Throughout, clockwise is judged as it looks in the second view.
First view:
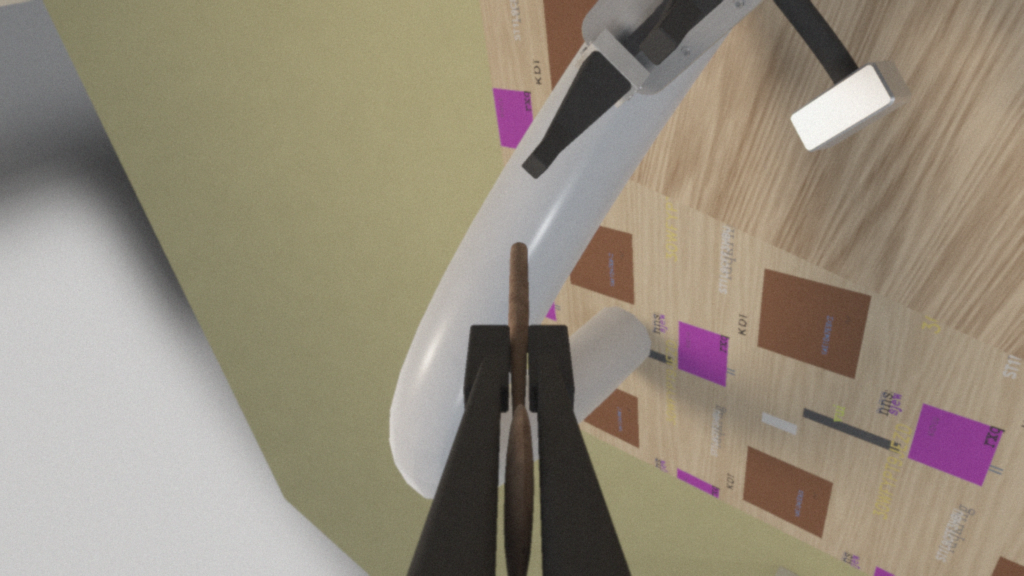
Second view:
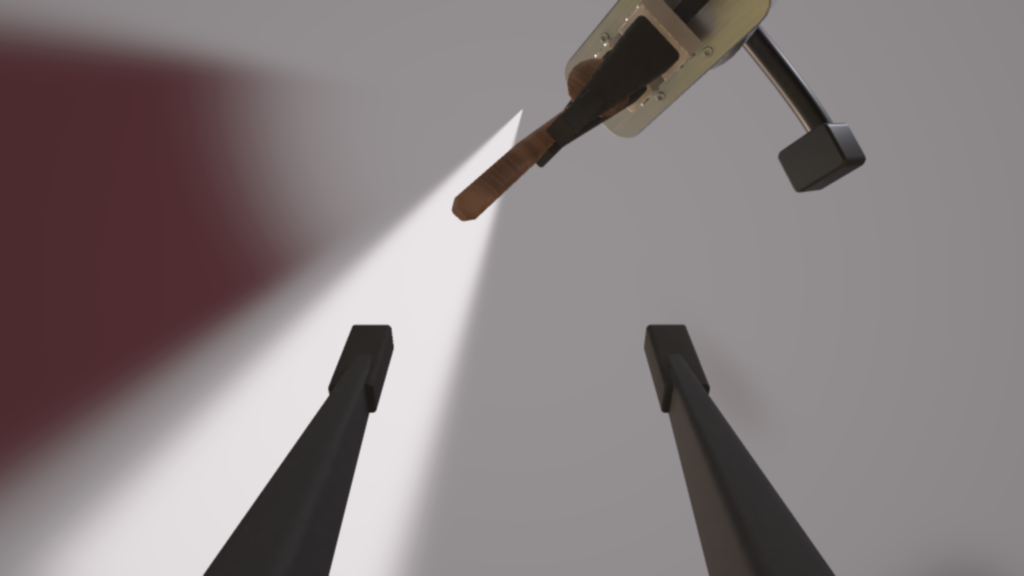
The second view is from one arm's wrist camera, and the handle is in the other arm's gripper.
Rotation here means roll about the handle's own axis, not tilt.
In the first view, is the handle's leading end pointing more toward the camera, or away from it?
away
